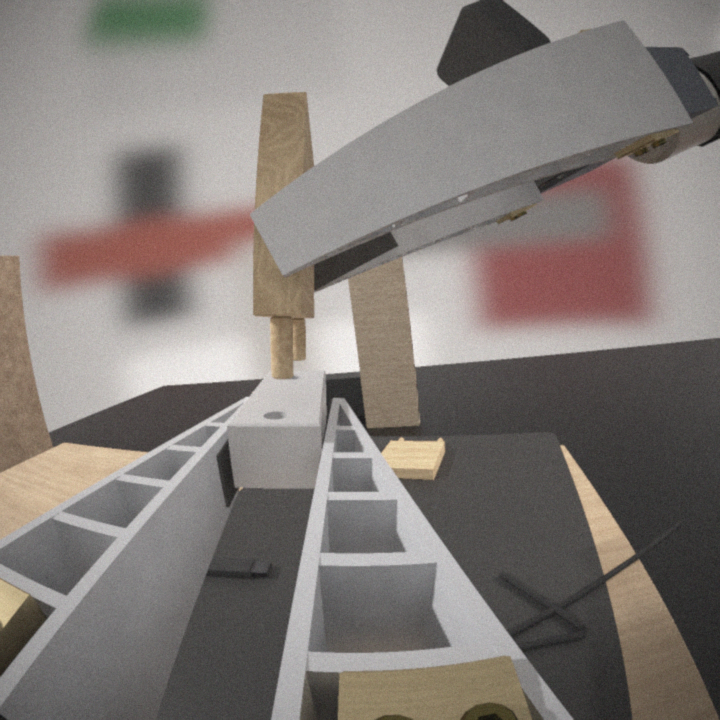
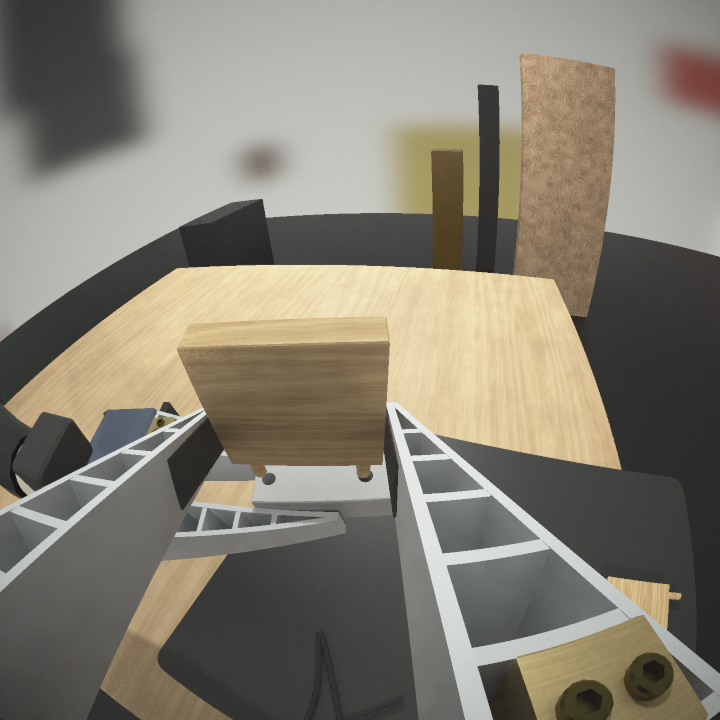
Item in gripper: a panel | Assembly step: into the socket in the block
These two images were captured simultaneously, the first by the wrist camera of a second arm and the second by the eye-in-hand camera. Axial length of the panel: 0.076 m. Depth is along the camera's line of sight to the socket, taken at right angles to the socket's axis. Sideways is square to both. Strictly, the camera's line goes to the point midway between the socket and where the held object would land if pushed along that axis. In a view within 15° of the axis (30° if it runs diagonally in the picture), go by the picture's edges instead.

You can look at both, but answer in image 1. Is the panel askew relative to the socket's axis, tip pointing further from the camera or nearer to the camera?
nearer
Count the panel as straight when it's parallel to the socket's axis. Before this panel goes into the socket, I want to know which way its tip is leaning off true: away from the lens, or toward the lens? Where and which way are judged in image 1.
Toward the lens
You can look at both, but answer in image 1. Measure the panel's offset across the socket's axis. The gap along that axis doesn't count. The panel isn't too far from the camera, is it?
No, it isn't.
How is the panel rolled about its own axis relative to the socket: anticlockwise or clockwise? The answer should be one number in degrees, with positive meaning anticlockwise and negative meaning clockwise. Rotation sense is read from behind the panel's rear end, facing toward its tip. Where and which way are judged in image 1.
0
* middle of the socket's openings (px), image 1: (285, 393)
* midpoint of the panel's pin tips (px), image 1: (292, 367)
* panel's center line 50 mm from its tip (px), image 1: (292, 210)
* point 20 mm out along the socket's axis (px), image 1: (283, 330)
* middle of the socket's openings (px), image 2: (316, 478)
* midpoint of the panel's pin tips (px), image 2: (311, 473)
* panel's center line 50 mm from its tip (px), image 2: (292, 395)
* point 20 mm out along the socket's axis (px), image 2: (306, 454)
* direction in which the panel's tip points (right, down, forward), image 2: [0.03, 0.74, 0.67]
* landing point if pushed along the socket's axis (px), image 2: (314, 482)
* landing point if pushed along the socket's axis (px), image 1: (293, 393)
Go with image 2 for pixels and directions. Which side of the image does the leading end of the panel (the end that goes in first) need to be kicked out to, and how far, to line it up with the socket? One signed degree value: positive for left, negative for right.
-4°
